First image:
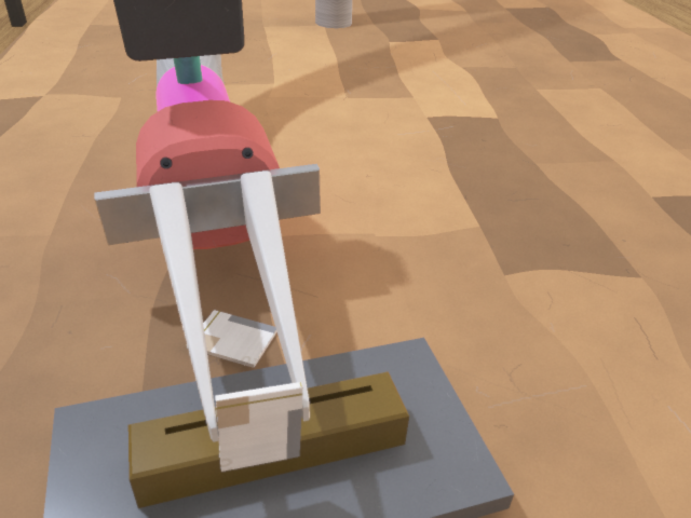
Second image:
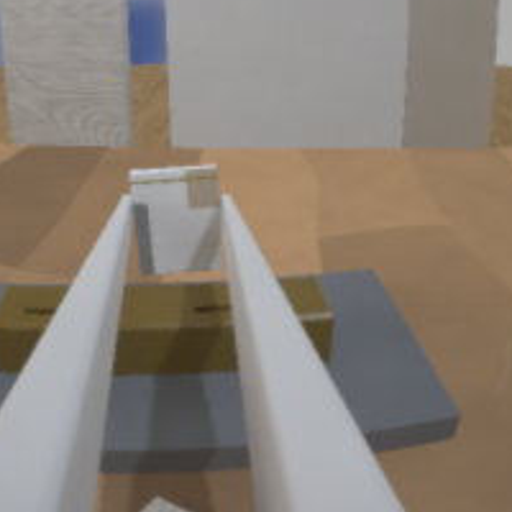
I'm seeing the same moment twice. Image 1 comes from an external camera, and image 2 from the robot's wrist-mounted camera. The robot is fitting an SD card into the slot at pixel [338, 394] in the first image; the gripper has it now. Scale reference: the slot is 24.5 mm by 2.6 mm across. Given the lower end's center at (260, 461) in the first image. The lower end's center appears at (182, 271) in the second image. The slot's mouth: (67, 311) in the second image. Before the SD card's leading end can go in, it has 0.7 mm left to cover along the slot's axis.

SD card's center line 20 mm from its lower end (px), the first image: (260, 419)
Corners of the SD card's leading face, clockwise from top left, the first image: (220, 466), (298, 451), (299, 456), (221, 472)
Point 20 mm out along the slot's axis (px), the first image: (340, 354)
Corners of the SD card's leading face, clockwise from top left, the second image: (141, 271), (223, 266), (223, 269), (140, 275)
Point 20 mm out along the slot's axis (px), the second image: (58, 246)
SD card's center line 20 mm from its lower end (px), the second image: (176, 209)
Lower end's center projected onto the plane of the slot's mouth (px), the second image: (182, 273)
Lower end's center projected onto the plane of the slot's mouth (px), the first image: (260, 462)
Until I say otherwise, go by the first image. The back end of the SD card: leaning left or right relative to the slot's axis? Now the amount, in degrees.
2° right
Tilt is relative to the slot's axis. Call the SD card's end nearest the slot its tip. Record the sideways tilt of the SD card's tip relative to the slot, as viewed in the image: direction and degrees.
Left, 2°
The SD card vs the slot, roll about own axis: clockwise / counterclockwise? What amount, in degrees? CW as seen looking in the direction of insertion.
1° clockwise
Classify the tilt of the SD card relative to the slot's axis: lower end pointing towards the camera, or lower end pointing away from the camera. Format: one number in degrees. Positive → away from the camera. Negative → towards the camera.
0
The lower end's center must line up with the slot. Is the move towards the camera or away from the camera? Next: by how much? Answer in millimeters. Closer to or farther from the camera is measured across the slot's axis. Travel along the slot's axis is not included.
26.0 mm away
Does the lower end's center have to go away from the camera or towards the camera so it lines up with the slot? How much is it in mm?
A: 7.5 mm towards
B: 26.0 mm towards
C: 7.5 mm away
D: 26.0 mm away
D
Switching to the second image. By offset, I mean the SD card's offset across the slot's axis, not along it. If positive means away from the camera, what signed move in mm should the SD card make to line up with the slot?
-16.2 mm
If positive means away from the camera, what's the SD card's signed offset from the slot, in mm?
+16.2 mm
